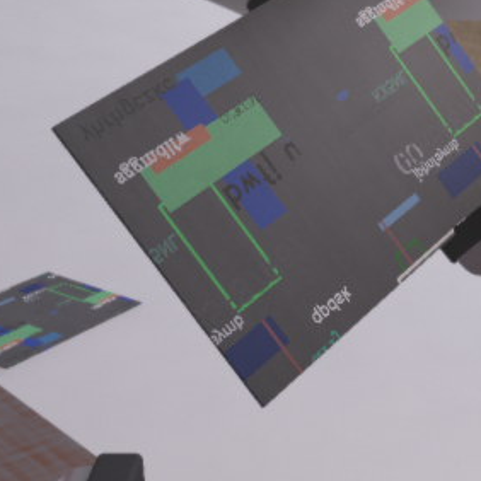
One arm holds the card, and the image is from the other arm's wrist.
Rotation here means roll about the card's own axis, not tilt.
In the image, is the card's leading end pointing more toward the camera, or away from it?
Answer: toward
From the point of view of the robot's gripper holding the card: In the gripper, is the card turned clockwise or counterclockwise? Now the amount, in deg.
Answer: counterclockwise, 8°
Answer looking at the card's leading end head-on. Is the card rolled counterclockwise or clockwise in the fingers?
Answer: clockwise
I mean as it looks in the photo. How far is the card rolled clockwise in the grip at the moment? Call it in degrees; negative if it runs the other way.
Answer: 8
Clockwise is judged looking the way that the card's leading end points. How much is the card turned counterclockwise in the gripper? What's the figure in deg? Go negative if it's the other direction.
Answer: 8
